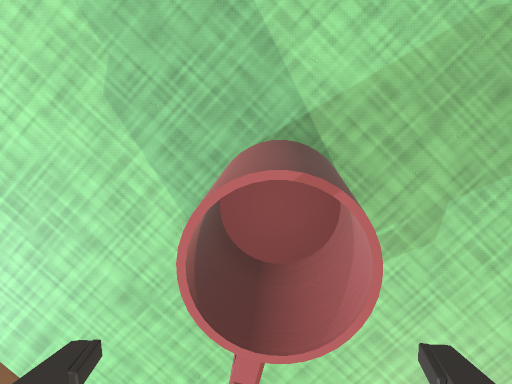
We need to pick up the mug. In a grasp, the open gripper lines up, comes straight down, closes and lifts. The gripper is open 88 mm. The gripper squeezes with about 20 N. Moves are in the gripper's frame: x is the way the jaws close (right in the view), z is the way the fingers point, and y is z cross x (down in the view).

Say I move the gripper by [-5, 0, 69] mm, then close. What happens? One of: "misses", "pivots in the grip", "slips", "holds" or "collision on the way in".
collision on the way in
